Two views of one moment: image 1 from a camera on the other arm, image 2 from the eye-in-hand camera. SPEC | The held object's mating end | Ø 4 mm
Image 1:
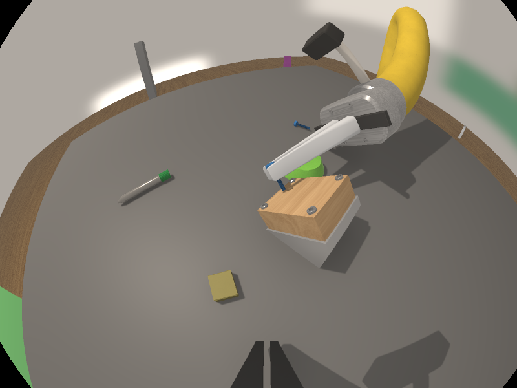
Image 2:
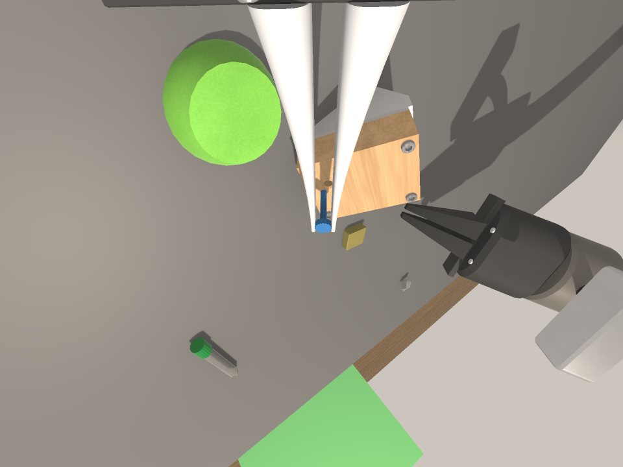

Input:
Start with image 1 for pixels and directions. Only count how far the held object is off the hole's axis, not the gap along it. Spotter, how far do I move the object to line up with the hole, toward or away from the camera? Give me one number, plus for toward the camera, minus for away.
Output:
+1.3 mm

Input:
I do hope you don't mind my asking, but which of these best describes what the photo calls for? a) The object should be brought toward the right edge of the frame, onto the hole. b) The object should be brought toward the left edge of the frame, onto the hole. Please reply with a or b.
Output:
a

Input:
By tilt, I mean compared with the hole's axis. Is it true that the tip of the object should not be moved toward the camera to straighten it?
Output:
Yes

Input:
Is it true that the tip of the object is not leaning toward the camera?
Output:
No

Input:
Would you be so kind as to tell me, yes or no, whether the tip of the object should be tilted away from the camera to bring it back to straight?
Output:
Yes
